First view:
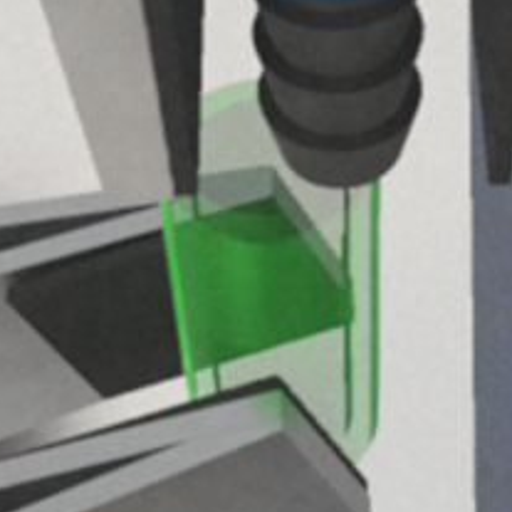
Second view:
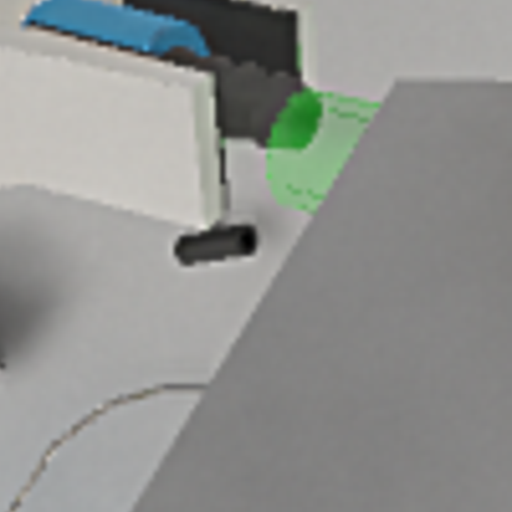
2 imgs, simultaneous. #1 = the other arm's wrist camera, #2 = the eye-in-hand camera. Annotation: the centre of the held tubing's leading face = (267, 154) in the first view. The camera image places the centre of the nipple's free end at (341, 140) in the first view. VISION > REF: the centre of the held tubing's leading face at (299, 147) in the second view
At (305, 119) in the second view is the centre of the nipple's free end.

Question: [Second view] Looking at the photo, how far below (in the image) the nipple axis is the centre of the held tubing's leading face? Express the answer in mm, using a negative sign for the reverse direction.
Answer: 3.9

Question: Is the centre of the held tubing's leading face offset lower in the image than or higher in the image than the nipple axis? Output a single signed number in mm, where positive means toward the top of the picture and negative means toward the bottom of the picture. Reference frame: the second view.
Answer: -3.9

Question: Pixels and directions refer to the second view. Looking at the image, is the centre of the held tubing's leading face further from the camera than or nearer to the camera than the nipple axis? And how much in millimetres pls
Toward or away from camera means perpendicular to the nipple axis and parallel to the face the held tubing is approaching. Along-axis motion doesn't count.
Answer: 3.8 mm nearer

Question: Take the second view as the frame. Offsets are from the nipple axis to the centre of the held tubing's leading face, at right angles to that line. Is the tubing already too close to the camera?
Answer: Yes

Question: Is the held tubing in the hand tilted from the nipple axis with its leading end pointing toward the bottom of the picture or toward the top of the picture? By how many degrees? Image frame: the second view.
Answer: 2° down

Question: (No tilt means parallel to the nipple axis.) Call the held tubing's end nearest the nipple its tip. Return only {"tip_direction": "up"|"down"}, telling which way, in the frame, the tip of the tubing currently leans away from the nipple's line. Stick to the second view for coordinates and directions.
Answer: {"tip_direction": "down"}

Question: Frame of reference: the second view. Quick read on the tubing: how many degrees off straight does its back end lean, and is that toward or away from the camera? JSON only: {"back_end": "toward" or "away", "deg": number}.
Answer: {"back_end": "toward", "deg": 2}

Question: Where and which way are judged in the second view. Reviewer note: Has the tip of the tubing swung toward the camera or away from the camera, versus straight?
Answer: The tip has swung 2° away from the camera.

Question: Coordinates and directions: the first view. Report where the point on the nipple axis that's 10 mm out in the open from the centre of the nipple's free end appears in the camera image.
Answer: (344, 226)

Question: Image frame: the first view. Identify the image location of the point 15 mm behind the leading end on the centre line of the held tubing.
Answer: (276, 284)

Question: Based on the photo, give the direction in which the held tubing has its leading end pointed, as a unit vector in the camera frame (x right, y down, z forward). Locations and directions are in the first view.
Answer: [-0.03, -0.64, -0.77]

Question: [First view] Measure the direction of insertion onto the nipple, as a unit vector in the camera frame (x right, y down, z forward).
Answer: [-0.03, -0.60, -0.80]

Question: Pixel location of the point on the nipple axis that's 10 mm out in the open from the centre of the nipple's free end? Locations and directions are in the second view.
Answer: (368, 136)

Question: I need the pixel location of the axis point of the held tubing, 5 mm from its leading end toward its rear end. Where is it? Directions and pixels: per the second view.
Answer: (331, 154)

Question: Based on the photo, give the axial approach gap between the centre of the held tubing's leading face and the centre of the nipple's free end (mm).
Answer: 2.3

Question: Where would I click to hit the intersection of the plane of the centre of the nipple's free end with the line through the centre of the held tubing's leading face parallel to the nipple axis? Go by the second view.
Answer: (285, 143)

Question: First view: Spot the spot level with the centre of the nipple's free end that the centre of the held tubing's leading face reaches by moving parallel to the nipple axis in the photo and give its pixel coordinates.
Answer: (265, 133)

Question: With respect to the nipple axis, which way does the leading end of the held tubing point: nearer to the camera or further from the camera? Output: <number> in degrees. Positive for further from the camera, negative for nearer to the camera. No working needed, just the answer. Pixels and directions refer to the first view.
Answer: 3

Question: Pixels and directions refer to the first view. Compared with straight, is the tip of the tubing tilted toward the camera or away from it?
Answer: The tip is tilted 3° away from the camera.

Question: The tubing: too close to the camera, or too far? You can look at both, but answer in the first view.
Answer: Too far

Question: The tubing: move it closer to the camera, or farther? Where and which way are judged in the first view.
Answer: Closer
